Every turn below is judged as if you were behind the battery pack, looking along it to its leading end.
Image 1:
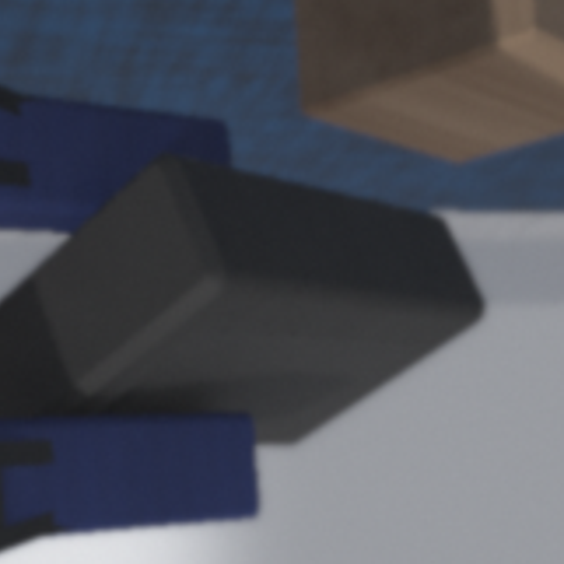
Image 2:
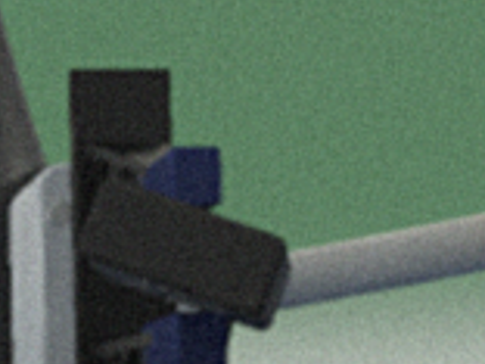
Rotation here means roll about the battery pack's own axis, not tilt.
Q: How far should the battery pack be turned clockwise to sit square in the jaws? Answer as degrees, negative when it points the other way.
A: +22

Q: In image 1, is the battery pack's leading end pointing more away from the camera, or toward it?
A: Away
